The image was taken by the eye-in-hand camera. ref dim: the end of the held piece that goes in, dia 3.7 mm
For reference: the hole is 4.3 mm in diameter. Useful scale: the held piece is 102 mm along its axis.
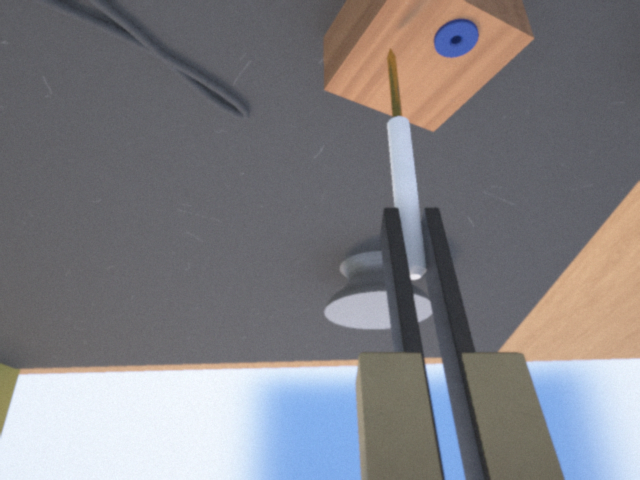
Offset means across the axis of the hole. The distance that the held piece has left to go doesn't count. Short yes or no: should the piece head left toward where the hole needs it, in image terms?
No

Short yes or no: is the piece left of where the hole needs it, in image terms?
Yes

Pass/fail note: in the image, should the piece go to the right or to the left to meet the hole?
To the right
